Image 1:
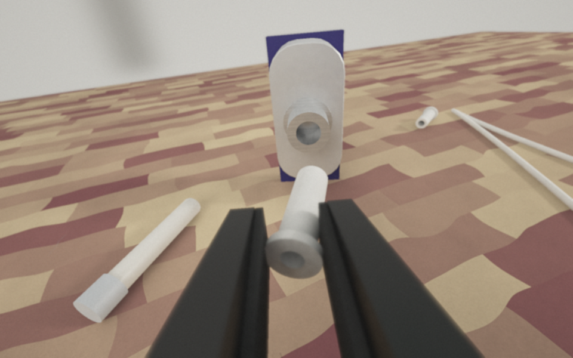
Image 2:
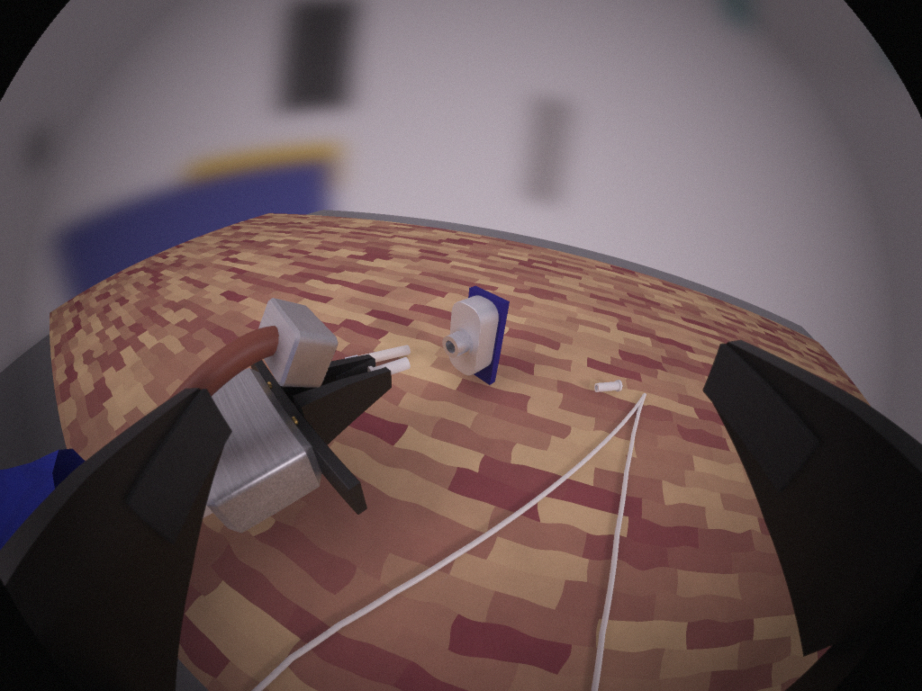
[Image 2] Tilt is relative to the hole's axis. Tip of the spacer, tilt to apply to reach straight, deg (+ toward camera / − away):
-8.7°

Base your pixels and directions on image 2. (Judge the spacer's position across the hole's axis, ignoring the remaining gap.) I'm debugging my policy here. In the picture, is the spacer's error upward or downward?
Upward

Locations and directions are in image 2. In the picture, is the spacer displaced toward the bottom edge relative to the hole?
No

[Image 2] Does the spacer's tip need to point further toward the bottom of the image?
No

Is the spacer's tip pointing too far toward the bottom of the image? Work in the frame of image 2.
Yes

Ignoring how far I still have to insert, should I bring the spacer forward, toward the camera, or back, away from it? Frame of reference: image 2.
I should bring it back.
